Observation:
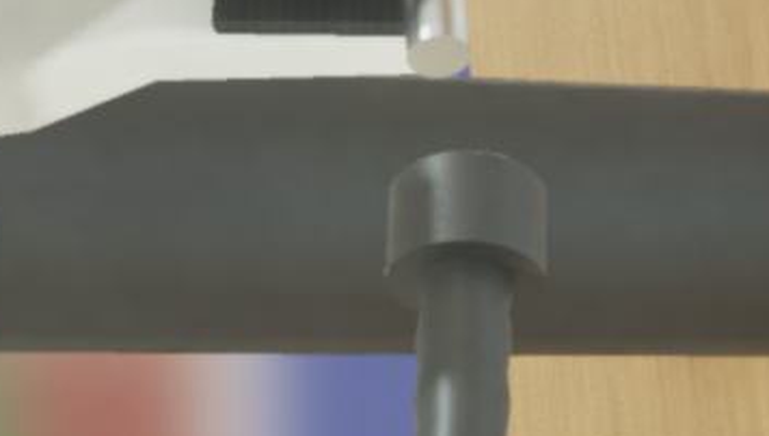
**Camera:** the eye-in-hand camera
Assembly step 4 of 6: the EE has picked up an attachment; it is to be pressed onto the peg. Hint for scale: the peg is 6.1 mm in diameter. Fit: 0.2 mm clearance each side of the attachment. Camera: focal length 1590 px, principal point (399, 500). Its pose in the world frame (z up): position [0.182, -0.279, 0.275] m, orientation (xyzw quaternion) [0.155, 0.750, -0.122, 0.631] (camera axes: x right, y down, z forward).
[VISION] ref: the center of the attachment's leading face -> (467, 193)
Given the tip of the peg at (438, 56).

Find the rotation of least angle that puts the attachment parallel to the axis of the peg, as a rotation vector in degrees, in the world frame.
[-5, 0, 1]
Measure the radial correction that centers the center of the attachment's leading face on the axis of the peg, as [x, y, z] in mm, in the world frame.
[-1.3, -0.1, 2.0]
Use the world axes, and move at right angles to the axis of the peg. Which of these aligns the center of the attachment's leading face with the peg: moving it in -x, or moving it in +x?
-x
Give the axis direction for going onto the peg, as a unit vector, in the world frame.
[0.00, -1.00, -0.03]
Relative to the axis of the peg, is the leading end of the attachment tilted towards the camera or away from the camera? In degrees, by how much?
0.3° towards
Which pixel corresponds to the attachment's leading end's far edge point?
(470, 234)
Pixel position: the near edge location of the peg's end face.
(437, 35)
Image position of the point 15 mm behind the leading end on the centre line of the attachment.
(463, 339)
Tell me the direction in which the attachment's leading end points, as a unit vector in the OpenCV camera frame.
[0.04, -0.93, 0.37]
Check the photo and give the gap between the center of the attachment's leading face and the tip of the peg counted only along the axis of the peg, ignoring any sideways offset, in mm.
14
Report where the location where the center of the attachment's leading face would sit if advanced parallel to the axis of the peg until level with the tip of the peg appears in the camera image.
(457, 67)
